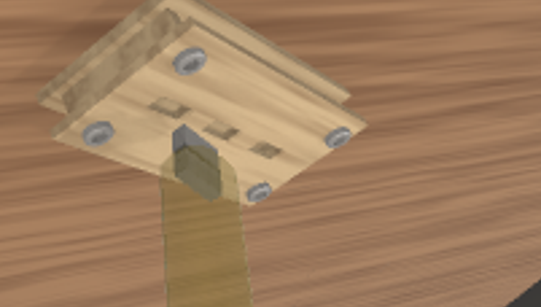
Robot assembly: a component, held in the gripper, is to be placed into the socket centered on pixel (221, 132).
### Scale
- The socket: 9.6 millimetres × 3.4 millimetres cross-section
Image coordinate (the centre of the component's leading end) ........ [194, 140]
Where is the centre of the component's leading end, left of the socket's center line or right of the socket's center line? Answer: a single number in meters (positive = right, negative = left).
-0.005
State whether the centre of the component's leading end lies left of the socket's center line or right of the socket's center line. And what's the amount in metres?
left, 0.005 m
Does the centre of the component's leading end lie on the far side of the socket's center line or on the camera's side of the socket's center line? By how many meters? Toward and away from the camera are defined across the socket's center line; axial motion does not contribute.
camera's side, 0.011 m
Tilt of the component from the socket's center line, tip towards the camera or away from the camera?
away
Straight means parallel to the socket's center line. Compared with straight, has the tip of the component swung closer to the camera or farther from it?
farther
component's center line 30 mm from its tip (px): [207, 274]
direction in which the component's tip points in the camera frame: [0.00, -0.68, 0.73]
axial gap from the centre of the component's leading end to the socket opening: 0.005 m
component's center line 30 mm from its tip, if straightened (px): [266, 288]
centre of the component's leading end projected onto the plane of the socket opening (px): [184, 119]
